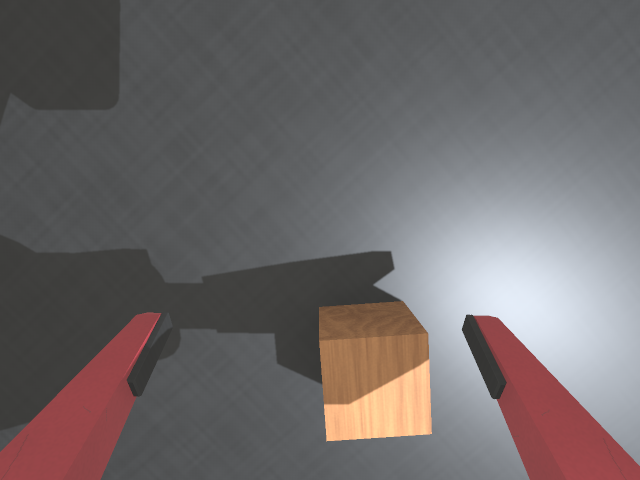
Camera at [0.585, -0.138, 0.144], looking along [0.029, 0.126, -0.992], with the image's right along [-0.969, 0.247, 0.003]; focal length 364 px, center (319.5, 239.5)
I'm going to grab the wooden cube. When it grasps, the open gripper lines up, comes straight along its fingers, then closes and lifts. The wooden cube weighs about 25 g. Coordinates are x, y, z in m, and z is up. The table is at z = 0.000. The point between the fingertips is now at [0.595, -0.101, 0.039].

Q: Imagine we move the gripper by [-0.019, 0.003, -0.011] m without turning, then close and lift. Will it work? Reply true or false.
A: false

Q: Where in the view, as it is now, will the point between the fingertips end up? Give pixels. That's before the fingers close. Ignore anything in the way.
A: [374, 305]

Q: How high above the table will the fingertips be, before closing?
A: 0.028 m

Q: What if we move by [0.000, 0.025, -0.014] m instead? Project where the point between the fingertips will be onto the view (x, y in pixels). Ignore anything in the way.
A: [335, 374]

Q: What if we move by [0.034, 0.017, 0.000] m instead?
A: [224, 397]

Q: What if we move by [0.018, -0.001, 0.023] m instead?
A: [242, 367]

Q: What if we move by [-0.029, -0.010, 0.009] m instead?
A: [414, 272]

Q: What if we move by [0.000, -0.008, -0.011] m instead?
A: [311, 285]

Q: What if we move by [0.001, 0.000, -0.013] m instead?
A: [316, 307]
